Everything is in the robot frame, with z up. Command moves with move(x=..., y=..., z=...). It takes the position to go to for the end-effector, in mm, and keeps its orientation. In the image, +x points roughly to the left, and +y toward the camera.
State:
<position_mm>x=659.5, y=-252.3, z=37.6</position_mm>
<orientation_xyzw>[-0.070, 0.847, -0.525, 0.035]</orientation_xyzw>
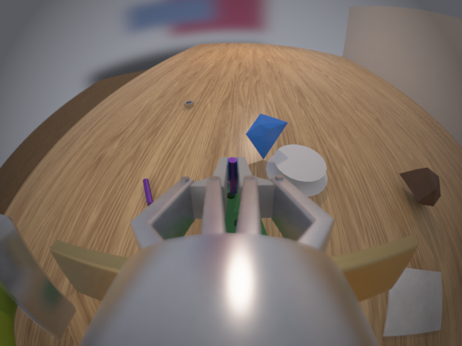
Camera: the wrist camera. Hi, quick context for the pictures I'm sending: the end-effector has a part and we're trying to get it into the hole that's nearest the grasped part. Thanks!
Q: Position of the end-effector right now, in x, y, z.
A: x=659.5, y=-252.3, z=37.6
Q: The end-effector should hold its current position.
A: move(x=659.5, y=-252.3, z=37.6)
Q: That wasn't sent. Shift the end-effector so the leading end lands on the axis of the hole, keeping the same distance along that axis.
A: move(x=661.3, y=-249.5, z=37.6)
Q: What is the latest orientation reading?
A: [-0.070, 0.847, -0.525, 0.035]
